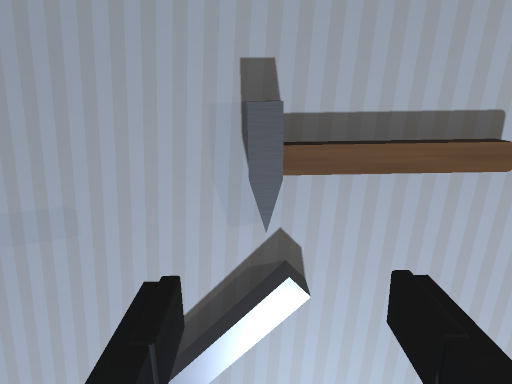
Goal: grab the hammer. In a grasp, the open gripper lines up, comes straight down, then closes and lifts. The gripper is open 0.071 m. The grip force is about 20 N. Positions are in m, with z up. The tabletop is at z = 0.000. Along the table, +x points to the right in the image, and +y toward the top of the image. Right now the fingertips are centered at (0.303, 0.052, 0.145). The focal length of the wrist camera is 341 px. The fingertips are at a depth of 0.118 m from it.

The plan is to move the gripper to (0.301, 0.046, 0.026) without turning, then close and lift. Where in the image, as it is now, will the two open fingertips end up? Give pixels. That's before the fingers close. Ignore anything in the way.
(214, 208) and (318, 206)

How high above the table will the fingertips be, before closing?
0.026 m

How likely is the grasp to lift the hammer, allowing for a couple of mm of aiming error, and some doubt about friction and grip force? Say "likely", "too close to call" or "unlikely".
unlikely

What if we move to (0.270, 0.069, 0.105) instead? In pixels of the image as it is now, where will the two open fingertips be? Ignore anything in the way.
(122, 215) and (283, 211)

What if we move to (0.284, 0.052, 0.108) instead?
(157, 255) and (316, 251)
